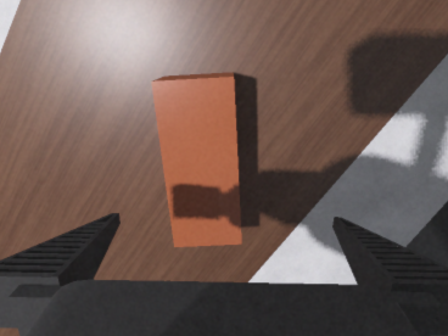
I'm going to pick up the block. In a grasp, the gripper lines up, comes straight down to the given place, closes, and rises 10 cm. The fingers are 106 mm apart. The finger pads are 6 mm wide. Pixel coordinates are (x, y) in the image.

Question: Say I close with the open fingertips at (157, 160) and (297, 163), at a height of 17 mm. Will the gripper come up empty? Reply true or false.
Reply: false
